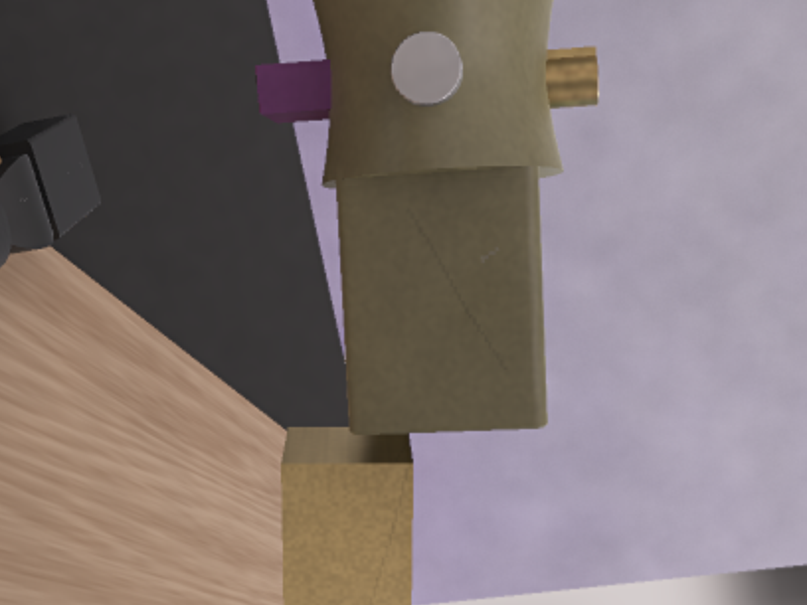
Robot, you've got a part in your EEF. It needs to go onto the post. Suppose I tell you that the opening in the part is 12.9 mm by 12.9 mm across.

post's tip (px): (347, 444)
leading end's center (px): (452, 420)
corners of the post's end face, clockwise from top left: (287, 427), (408, 427), (413, 463), (281, 463)
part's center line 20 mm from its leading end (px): (443, 207)
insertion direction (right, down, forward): [0.00, 0.96, 0.27]
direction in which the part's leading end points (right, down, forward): [0.05, 0.99, 0.12]
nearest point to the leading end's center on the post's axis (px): (347, 423)
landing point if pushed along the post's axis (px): (452, 440)
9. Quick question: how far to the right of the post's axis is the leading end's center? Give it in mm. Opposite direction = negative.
+10.0
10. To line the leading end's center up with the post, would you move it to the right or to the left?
left
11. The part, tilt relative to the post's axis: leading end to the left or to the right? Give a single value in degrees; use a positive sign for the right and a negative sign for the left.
+3.5
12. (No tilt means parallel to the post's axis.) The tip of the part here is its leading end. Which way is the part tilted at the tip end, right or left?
Right
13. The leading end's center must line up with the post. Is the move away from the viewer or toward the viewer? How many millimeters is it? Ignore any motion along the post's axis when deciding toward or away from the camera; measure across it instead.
1.6 mm toward
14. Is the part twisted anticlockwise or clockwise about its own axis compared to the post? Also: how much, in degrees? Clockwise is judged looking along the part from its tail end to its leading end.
7.9° clockwise
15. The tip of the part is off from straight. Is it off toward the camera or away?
toward
